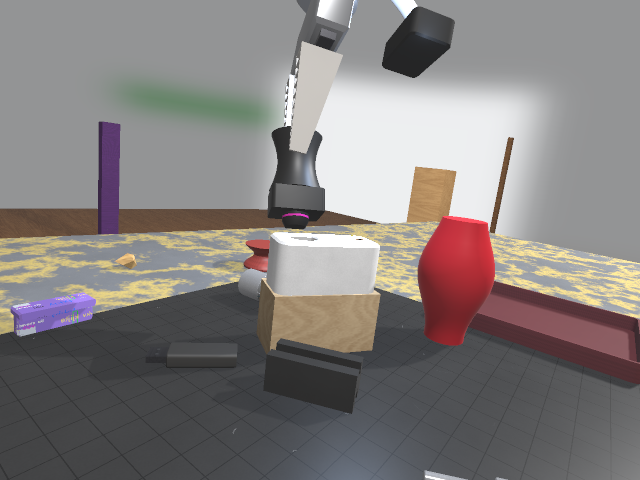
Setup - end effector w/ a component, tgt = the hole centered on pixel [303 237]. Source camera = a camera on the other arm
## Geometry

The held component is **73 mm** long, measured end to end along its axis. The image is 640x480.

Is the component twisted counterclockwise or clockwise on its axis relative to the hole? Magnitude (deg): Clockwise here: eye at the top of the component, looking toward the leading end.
9° clockwise

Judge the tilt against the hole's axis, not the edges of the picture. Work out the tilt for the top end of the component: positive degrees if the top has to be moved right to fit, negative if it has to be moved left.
+5°

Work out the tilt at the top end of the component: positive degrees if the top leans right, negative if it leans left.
-5°

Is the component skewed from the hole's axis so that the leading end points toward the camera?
yes

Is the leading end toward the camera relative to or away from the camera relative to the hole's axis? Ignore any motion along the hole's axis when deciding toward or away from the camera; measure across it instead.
away

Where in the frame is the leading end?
(295, 227)

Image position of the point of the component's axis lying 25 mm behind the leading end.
(295, 195)

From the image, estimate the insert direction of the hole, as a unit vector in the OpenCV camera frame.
[-0.12, 0.98, 0.18]

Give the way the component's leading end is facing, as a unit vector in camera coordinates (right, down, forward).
[0.00, 0.97, -0.24]

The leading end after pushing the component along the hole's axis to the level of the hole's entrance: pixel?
(294, 232)

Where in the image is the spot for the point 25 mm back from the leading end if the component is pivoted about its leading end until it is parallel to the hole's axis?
(298, 193)
